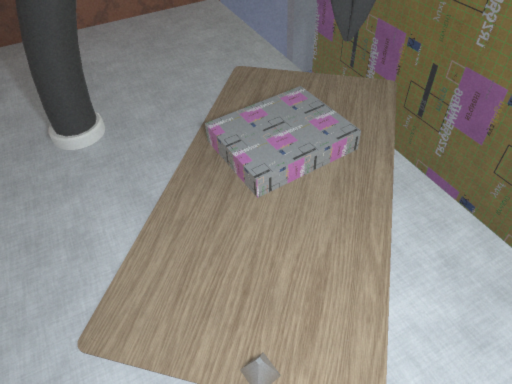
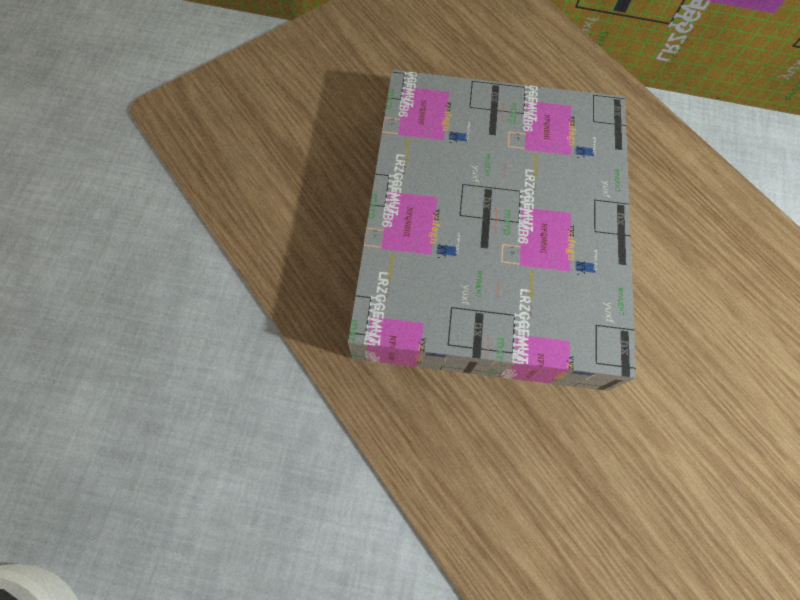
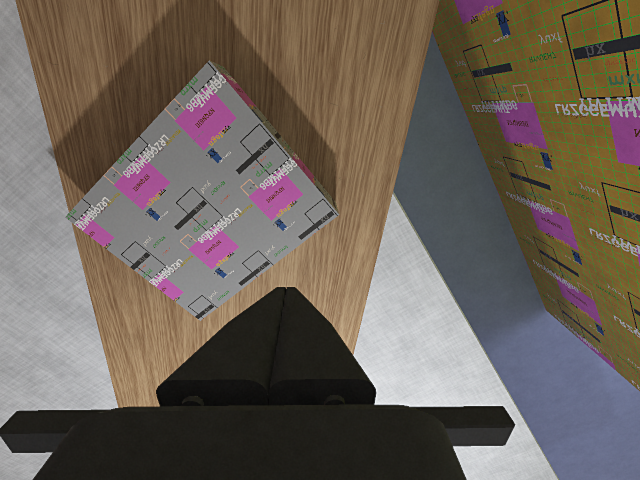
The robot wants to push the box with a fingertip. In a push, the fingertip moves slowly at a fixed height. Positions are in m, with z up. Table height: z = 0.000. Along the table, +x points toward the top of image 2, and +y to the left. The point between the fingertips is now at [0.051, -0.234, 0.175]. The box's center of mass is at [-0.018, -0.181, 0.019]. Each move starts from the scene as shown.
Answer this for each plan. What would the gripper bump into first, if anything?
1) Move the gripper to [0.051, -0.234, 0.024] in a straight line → The box
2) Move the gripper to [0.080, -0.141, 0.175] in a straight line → Nothing
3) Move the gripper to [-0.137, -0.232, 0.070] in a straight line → Nothing
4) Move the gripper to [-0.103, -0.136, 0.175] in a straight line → Nothing
